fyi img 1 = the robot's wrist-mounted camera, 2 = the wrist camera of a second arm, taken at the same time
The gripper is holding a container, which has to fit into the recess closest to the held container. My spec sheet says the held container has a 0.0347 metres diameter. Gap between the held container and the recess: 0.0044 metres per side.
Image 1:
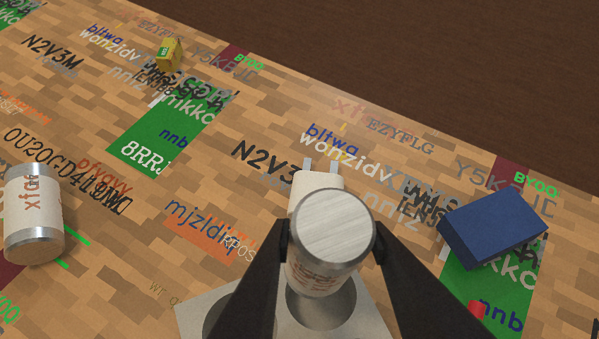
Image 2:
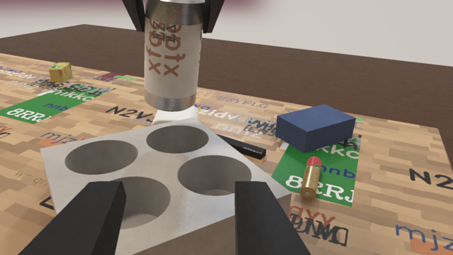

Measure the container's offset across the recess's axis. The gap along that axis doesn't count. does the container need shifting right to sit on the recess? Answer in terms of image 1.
yes
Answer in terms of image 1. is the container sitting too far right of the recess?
no
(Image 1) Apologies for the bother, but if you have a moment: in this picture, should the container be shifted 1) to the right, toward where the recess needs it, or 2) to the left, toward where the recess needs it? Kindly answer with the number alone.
1
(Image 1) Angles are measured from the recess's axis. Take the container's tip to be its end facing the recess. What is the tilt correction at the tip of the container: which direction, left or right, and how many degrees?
Right, 5°
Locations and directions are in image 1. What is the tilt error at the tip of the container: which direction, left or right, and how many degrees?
Left, 5°
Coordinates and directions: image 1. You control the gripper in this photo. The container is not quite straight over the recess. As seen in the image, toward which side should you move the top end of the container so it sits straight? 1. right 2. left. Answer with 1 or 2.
2
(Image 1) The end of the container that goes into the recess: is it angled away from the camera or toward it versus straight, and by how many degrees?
Away from the camera, 4°
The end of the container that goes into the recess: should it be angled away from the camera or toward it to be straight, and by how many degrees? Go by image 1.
Toward the camera, 4°
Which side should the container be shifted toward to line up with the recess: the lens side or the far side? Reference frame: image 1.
the lens side
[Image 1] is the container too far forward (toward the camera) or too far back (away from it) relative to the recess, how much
too far back, 6 mm
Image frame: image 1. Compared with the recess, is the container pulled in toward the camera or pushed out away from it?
Pushed out
